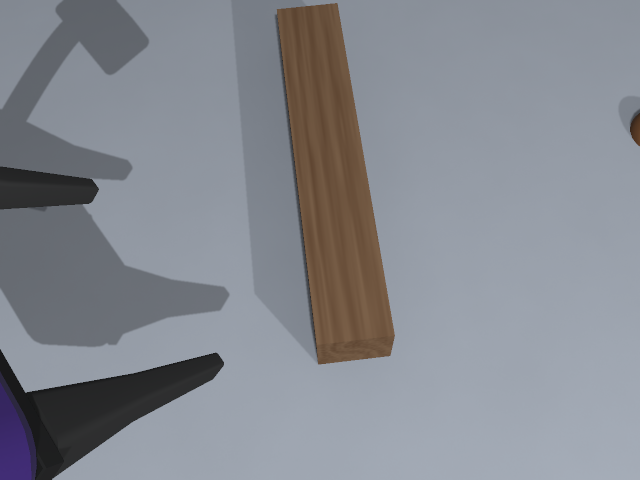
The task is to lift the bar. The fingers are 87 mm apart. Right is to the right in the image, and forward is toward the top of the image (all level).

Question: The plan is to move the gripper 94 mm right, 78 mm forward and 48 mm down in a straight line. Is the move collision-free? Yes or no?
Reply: Yes
